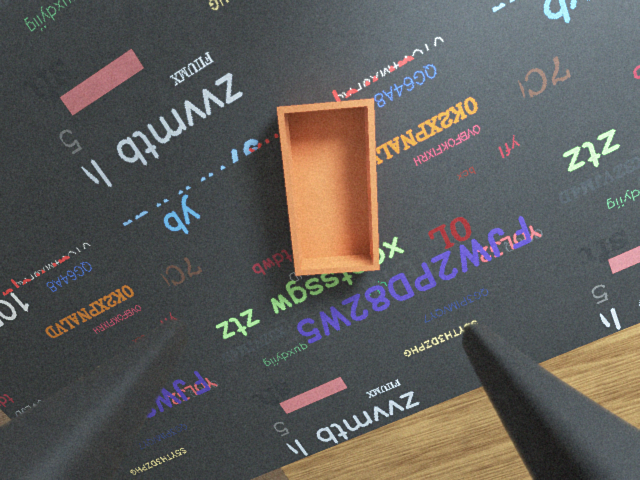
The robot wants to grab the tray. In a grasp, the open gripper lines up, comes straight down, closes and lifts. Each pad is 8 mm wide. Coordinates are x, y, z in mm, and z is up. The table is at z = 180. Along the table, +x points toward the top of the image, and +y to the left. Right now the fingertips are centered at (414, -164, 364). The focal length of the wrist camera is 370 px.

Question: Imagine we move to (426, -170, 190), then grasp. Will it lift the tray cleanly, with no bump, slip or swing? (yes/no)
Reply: yes
